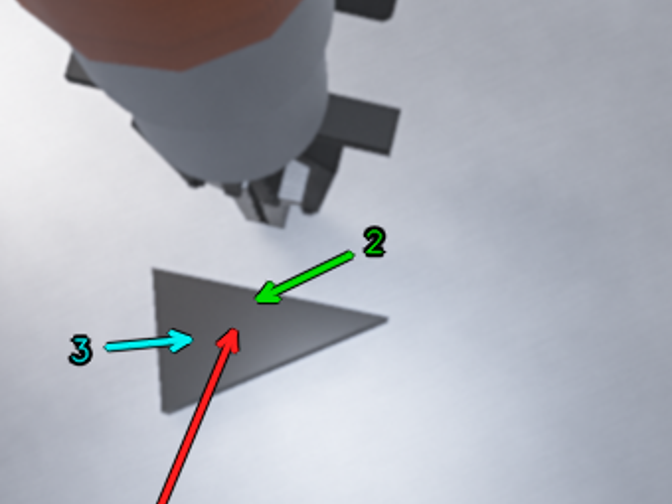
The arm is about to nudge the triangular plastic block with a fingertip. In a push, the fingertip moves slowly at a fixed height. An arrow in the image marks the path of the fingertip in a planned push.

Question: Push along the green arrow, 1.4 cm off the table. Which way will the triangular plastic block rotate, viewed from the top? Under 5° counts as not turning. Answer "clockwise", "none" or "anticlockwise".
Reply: none
